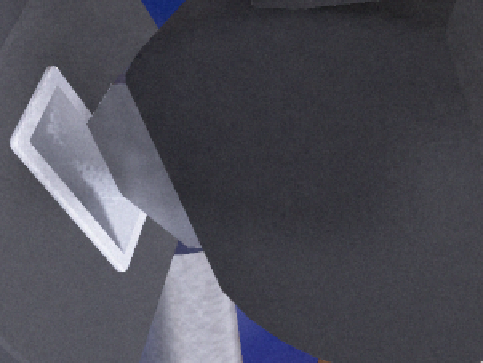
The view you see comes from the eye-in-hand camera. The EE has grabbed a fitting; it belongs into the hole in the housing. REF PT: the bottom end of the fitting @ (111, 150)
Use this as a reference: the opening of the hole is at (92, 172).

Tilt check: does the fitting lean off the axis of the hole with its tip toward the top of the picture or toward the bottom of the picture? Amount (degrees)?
Down, 1 degree
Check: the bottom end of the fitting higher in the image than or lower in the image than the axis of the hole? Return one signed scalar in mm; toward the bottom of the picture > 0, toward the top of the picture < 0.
-3.6
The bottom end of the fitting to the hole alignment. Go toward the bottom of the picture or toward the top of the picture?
Down
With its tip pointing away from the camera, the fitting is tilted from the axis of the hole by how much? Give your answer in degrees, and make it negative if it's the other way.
3
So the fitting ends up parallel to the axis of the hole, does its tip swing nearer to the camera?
Yes
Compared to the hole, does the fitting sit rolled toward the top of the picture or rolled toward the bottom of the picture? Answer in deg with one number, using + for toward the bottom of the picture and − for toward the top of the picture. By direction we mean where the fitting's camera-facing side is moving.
-16
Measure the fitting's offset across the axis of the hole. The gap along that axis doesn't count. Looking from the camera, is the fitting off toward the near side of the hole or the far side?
Far side
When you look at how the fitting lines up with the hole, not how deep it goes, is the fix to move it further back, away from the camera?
No
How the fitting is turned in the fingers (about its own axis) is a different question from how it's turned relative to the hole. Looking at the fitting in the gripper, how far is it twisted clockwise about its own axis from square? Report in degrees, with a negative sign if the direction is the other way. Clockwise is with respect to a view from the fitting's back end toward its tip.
16
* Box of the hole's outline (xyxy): [29, 84, 144, 254]
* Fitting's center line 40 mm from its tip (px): (374, 138)
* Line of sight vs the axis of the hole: 54 degrees
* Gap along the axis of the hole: 1.0 mm
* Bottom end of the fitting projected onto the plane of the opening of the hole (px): (106, 150)
